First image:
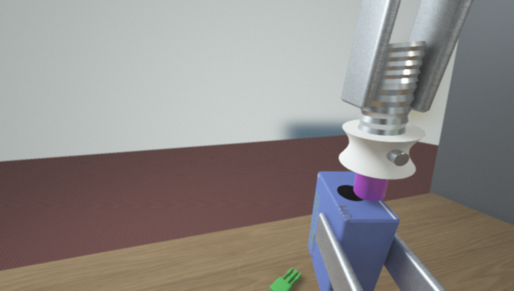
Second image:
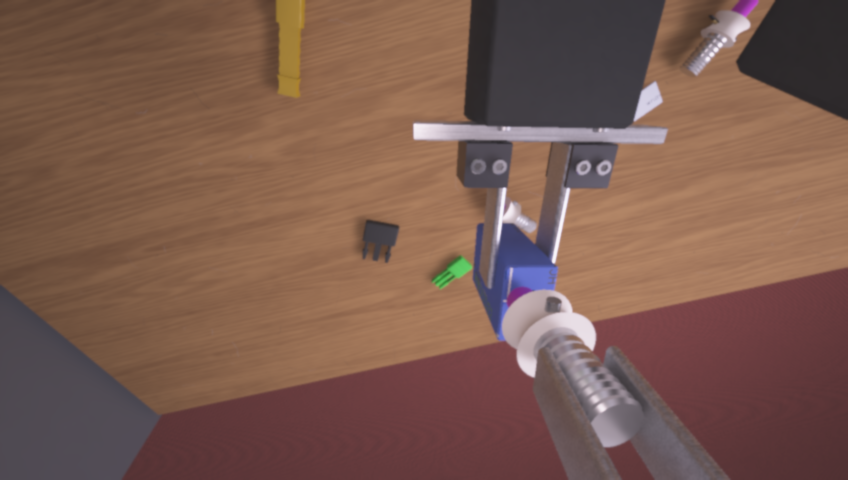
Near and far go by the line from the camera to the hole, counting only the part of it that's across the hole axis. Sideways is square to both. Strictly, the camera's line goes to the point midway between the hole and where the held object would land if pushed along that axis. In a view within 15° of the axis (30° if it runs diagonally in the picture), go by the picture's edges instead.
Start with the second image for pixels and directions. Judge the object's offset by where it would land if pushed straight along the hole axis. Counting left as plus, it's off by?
2.4 mm
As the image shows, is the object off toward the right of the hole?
No
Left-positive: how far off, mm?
2.4 mm
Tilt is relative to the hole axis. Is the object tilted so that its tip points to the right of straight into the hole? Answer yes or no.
no
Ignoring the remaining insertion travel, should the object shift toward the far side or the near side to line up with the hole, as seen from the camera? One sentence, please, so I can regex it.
It should shift toward the far side.
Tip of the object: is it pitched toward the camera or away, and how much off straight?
Toward, 2°
